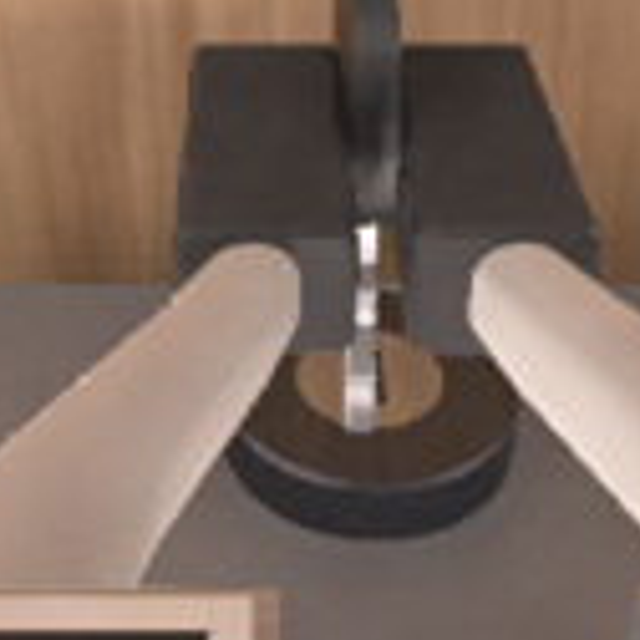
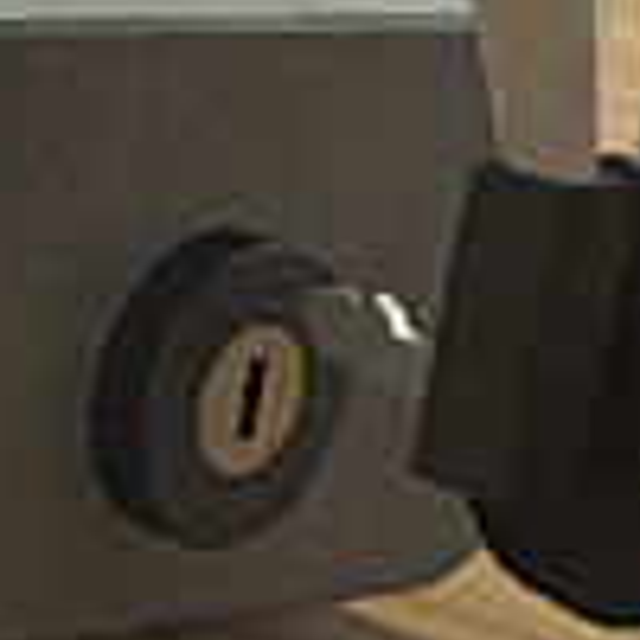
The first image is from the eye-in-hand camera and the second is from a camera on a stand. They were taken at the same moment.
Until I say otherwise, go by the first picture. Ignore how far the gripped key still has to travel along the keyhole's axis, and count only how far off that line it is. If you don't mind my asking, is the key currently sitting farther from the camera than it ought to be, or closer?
closer

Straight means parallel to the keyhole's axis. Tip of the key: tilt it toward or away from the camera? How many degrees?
Away, 9°

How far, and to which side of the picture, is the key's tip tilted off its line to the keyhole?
2° to the right

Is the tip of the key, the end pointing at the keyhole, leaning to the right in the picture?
Yes
